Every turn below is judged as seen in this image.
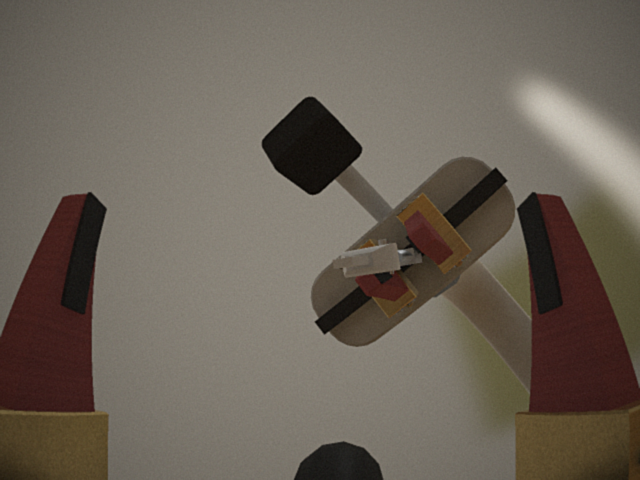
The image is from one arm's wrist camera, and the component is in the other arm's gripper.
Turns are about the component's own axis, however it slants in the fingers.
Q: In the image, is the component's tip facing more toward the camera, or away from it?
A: toward

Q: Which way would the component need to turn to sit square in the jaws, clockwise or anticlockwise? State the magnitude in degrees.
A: anticlockwise, 31 degrees
